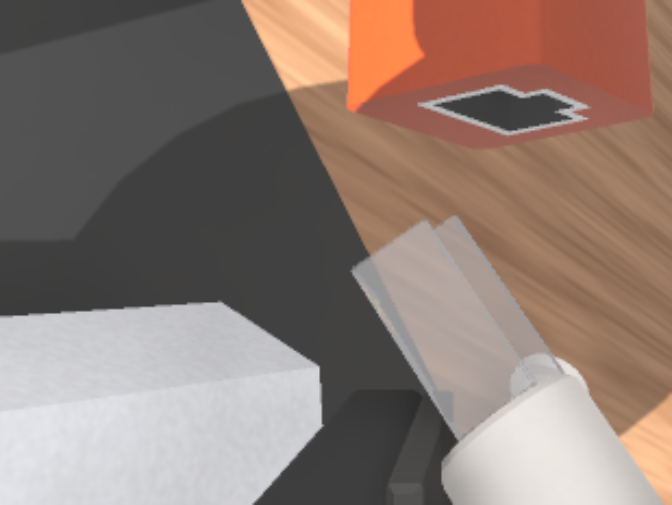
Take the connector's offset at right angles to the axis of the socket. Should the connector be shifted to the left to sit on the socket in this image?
No
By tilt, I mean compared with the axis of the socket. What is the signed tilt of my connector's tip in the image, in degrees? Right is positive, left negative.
-32°
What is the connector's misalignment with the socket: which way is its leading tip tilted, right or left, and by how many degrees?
Left, 32 degrees
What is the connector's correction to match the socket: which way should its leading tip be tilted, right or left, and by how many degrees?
Right, 32 degrees
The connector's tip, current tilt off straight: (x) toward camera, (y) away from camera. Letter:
y
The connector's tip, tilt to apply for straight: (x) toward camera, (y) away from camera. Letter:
x
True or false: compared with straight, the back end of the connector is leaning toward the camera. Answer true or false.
true
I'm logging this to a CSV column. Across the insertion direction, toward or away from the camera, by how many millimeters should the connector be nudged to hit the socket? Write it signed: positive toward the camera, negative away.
-7
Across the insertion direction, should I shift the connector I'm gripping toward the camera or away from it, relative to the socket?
I should shift it away from the camera.
